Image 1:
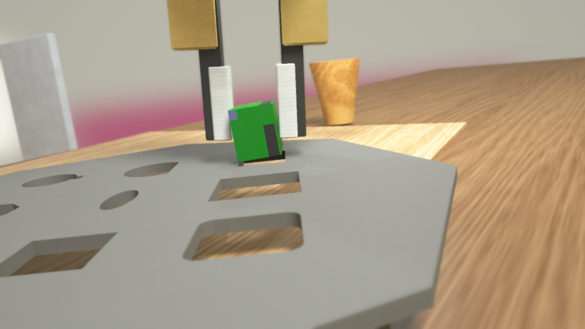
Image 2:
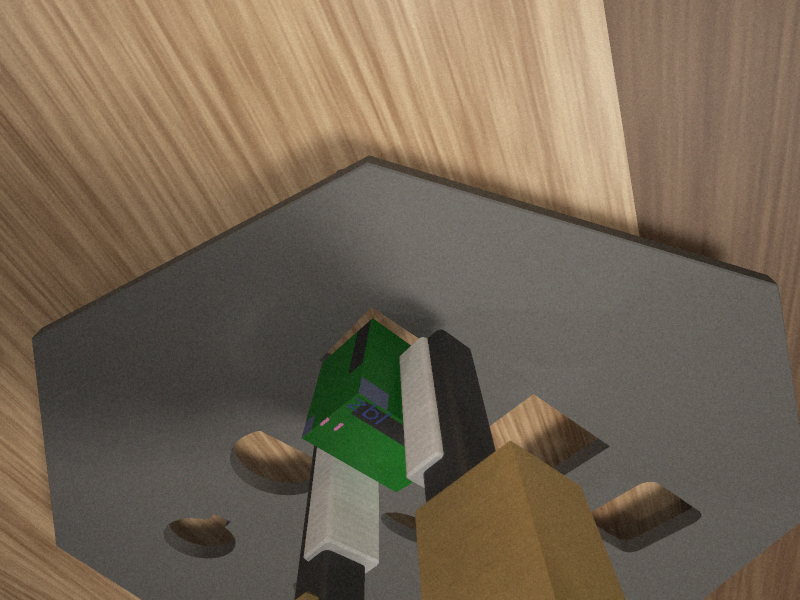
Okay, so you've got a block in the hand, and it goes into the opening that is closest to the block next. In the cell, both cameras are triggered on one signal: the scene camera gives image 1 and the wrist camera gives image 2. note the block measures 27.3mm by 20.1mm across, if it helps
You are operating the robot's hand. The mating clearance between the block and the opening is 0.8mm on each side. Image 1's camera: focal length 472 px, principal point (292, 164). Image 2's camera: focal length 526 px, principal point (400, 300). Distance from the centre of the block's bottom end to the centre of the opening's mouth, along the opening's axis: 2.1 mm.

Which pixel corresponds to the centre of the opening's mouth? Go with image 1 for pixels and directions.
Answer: (262, 158)
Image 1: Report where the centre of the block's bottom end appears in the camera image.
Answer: (262, 153)
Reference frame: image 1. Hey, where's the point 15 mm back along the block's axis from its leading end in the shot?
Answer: (256, 123)
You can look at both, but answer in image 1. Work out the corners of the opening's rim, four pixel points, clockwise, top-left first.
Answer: (243, 154), (285, 150), (285, 161), (237, 166)
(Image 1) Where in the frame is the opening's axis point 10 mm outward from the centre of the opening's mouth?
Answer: (260, 137)
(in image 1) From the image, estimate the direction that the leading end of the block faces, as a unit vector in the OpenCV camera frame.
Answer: [0.18, 0.97, 0.19]
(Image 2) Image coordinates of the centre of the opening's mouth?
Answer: (390, 363)
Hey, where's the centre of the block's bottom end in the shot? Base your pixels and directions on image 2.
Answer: (389, 369)
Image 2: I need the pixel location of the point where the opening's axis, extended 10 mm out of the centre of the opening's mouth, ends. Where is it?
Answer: (389, 391)
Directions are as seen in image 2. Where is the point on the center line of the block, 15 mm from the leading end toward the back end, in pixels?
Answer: (383, 415)
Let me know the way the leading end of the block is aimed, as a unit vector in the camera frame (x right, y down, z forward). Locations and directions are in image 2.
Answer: [0.08, -0.60, 0.80]
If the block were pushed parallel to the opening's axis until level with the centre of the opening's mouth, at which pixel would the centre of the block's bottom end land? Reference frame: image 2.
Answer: (389, 363)
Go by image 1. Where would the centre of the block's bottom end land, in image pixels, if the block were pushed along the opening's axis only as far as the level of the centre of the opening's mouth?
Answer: (262, 158)
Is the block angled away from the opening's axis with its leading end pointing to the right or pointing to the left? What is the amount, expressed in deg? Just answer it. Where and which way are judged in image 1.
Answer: 4° right
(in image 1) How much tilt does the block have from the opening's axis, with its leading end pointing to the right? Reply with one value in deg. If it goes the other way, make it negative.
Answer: 4
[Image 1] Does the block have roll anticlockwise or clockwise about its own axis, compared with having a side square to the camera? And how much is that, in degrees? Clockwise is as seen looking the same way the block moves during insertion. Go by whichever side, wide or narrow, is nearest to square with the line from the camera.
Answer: 6° clockwise
